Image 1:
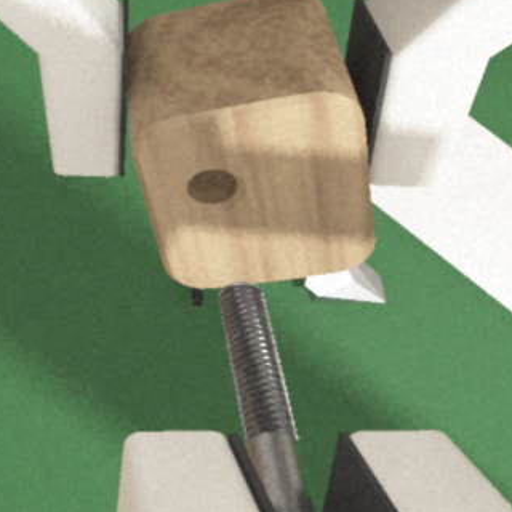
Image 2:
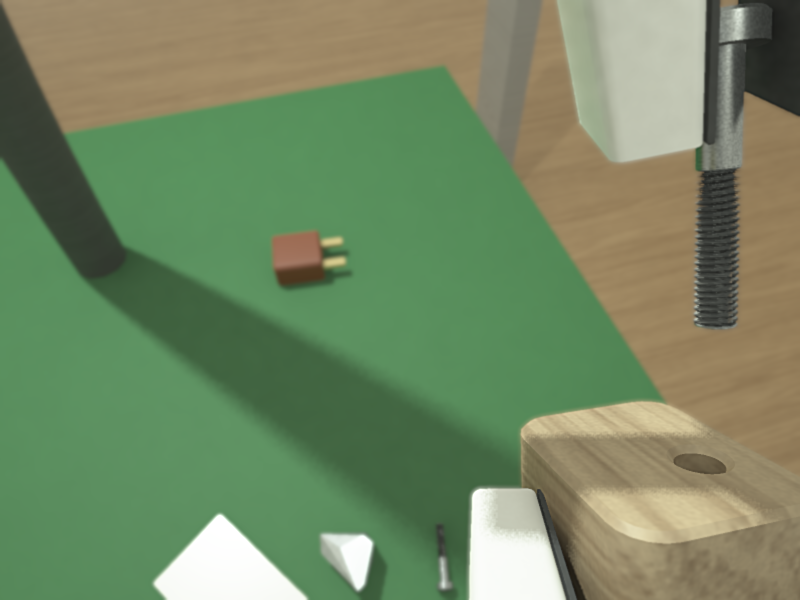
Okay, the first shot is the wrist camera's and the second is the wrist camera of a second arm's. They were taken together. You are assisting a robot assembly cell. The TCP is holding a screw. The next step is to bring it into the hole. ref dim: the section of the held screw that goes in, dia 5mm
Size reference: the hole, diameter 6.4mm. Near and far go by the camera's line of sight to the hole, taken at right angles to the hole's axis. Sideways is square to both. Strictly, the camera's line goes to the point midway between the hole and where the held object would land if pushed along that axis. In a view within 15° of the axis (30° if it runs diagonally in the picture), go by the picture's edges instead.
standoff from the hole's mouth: 19.5 mm
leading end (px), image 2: [715, 324]
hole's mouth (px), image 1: [213, 191]
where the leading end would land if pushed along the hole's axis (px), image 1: [220, 175]
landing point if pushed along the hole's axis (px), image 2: [706, 470]
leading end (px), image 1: [240, 294]
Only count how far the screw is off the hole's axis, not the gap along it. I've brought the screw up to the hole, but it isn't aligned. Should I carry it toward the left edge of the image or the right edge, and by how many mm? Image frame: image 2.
The left edge, 0.8 mm
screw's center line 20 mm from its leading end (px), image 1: [275, 456]
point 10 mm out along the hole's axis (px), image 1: [222, 248]
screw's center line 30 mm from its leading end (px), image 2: [720, 65]
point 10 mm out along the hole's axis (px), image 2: [703, 388]
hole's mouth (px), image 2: [699, 458]
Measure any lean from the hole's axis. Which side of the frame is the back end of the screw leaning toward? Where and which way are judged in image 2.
Left
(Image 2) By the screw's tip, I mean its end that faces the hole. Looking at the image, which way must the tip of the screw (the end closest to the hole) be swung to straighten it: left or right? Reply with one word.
left
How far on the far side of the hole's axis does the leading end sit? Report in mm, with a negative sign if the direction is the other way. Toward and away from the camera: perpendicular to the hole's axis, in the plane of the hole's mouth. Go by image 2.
-3.0
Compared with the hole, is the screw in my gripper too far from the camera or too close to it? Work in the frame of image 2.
It's too close to the camera.
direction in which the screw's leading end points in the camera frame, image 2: [0.10, 0.97, 0.21]
